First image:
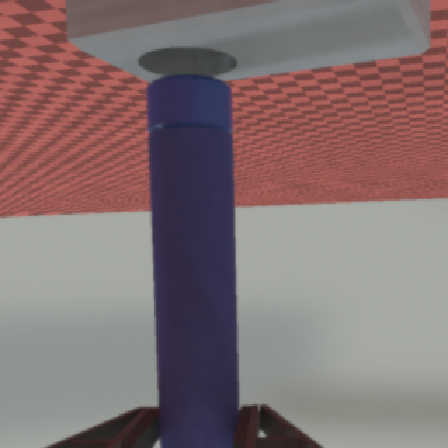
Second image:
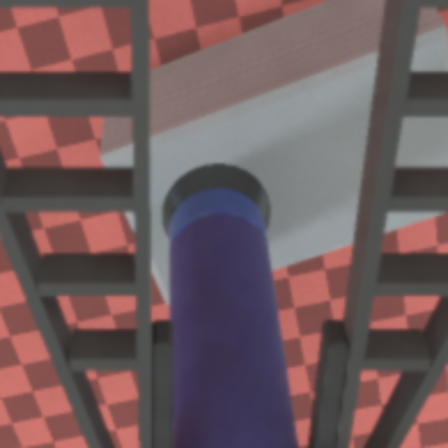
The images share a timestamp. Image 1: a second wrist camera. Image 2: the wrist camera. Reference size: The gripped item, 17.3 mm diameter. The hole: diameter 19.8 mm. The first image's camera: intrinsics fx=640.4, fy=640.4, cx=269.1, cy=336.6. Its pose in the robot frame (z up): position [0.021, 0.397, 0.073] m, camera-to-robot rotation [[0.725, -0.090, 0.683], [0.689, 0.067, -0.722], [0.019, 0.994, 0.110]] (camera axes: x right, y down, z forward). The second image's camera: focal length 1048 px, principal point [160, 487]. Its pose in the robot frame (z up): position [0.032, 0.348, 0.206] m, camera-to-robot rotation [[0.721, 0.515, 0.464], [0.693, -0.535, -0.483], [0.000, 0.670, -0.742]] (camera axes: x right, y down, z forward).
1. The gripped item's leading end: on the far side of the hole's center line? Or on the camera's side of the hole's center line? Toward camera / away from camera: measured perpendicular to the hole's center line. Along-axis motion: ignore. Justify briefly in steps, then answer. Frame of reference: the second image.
The second image: leading end at [216, 230], hole at [216, 215]
The first image: leading end at [189, 85], hole at [188, 63]
Let g be the gap along the axis, d the offset away from the second image's camera, and s the offset to the right in the second image
s ≈ -0.1 mm
In the second image it looks 2.7 mm out along the axis: 0.46 g + 0.89 d = 2.7
In the first image it looks 4.1 mm out along the axis: 0.96 g + 0.28 d - 0.07 s = 4.1
Solving: g = 4.0 mm, d = 1.0 mm
Final answer: Far side
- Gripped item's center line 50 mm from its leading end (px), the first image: [196, 331]
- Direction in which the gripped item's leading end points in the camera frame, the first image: [-0.02, -0.99, -0.11]
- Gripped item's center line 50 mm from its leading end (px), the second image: [230, 401]
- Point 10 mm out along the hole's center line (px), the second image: [218, 242]
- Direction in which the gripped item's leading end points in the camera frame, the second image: [0.00, -0.67, 0.74]
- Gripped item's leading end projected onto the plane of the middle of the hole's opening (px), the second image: [215, 220]
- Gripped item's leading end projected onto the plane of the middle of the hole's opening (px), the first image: [188, 65]
